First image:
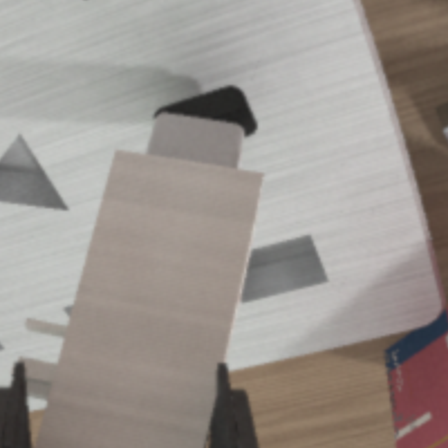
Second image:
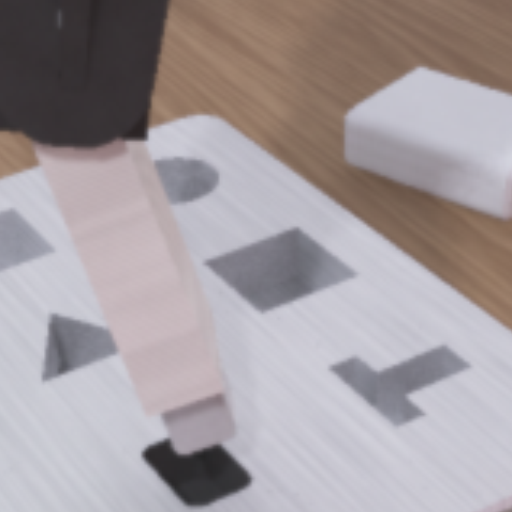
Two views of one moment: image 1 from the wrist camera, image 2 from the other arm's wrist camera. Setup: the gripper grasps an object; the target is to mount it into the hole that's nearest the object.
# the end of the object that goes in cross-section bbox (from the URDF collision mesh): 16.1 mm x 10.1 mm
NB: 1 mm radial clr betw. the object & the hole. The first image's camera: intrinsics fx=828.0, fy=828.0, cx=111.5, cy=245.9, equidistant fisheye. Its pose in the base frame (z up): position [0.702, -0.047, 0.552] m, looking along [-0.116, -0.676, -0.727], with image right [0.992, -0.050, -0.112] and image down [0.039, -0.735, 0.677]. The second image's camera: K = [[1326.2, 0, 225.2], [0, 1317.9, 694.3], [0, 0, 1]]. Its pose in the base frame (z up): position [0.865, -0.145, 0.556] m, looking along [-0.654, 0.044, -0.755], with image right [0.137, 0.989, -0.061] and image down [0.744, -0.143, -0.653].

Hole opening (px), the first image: [205, 121]
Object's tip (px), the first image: [199, 136]
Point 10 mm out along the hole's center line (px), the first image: [204, 152]
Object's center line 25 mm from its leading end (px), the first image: [172, 251]
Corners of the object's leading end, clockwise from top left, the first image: [157, 112], [243, 125], [239, 159], [158, 146]
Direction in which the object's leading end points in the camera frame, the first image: [0.24, -0.83, 0.51]
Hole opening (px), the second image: [196, 466]
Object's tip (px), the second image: [205, 421]
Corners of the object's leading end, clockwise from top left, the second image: [173, 407], [230, 388], [238, 436], [178, 457]
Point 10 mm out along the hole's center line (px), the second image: [191, 415]
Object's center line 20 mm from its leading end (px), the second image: [158, 308]
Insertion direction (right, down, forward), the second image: [0.06, 0.65, 0.76]
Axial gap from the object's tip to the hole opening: 7.8 mm
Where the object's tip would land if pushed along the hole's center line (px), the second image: [208, 461]
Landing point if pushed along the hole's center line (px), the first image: [200, 112]
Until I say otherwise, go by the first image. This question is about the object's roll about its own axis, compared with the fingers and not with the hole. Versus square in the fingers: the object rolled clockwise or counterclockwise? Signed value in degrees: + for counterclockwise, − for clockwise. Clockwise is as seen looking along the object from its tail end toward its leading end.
+3
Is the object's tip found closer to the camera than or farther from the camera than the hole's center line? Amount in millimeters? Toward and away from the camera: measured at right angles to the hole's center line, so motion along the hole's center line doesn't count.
2.1 mm closer
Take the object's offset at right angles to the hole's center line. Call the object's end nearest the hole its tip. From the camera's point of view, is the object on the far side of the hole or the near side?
The near side
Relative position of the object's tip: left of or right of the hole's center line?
Left
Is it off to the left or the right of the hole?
left
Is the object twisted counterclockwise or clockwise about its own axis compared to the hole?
Clockwise
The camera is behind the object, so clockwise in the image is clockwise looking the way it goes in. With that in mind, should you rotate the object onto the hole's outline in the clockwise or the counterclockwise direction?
Rotate it in the counterclockwise direction.
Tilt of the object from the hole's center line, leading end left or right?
Right
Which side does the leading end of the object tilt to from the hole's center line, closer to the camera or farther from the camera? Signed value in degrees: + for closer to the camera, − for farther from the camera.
+15
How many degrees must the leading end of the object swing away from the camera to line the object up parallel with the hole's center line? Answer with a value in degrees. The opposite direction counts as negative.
+15
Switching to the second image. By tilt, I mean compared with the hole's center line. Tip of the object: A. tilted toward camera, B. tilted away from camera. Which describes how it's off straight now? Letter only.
A
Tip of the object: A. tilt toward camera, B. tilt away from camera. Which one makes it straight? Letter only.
B
